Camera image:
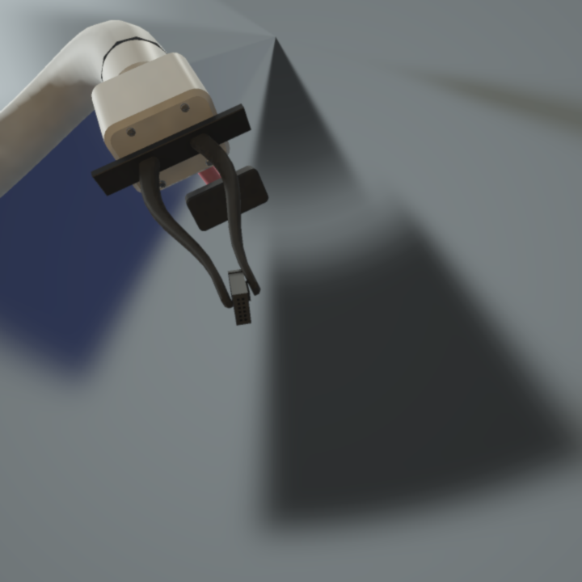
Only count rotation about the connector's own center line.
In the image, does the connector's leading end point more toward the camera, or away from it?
Toward
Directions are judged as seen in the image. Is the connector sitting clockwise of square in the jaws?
Yes
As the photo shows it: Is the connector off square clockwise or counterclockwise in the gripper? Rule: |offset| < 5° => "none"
Clockwise
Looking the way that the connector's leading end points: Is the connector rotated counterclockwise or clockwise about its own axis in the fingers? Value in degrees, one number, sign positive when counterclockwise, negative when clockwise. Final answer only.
18
